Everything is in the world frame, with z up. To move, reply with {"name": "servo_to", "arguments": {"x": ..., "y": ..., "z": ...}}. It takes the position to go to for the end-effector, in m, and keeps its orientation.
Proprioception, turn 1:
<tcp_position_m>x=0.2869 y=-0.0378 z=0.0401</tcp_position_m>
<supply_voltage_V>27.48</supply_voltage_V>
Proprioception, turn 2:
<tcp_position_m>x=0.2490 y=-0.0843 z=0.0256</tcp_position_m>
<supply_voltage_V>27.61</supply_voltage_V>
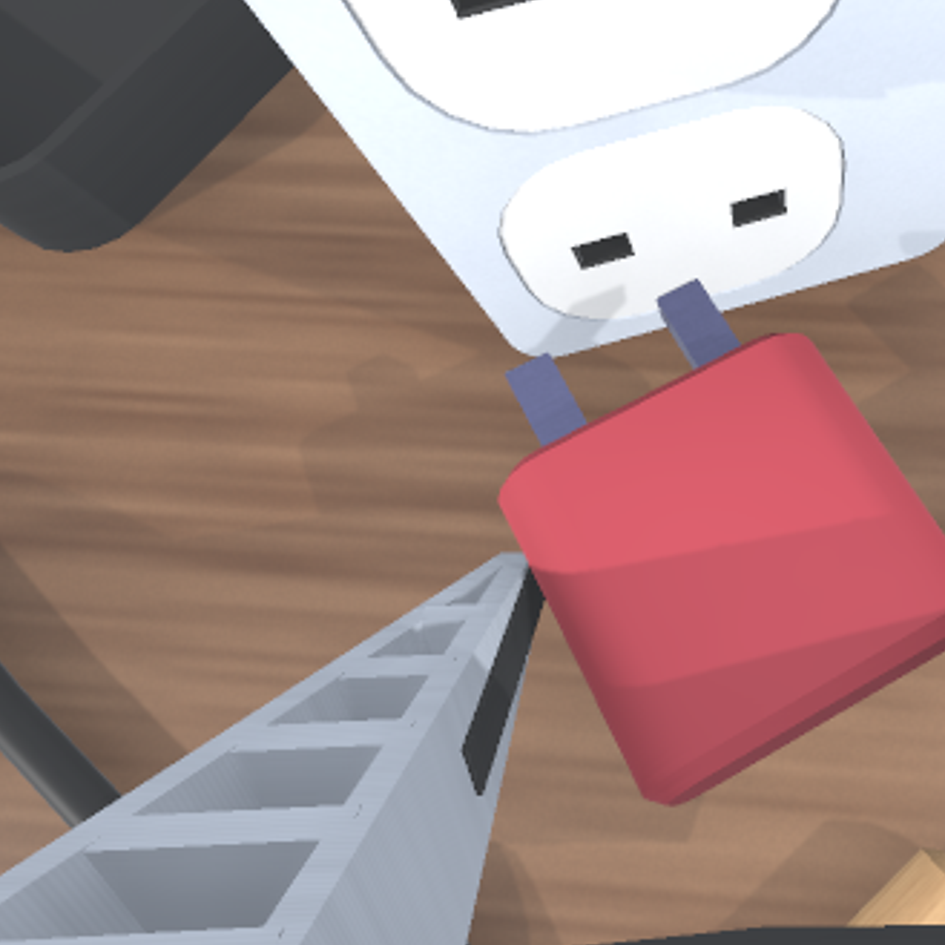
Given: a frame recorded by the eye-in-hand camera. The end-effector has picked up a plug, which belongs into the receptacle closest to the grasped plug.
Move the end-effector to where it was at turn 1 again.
{"name": "servo_to", "arguments": {"x": 0.2869, "y": -0.0378, "z": 0.0401}}
